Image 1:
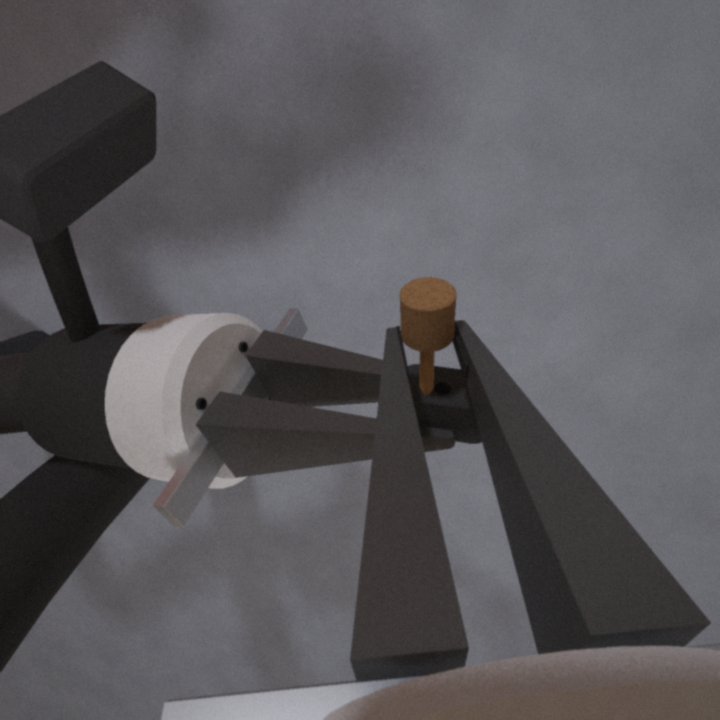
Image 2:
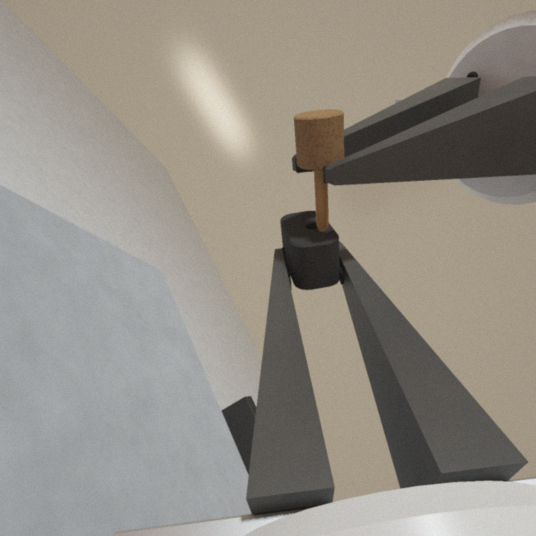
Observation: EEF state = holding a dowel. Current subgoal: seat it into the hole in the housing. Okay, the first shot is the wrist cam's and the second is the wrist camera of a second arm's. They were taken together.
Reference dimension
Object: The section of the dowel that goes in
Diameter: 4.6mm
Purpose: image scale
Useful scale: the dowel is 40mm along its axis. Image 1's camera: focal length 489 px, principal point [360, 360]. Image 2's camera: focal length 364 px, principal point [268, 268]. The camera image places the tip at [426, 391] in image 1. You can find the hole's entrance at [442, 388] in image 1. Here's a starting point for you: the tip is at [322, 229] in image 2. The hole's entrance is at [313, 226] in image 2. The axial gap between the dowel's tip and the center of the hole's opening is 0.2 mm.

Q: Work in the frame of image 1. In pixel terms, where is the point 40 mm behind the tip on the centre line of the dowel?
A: [427, 292]

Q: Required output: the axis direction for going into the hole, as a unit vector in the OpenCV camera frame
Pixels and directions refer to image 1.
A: [0.08, 0.73, 0.68]

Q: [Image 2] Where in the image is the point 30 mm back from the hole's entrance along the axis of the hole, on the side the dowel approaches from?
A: [309, 145]

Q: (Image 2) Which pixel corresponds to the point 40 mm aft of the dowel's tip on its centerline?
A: [318, 114]

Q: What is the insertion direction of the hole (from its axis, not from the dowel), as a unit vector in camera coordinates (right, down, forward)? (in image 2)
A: [0.11, 0.86, 0.50]

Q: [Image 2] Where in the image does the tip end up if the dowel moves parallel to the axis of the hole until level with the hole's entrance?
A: [322, 230]

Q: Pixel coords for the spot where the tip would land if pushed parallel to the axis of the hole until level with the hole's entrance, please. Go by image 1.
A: [426, 391]

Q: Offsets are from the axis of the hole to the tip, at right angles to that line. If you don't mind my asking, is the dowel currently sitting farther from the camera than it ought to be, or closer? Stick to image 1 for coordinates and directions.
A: closer

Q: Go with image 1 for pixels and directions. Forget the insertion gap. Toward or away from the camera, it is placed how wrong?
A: Too much toward the camera

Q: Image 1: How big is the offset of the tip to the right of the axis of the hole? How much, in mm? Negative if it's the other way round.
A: -5.2

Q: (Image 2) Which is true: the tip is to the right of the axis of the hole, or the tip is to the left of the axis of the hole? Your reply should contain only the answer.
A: Right

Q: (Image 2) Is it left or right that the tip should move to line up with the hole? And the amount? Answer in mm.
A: Left, 3.5 mm
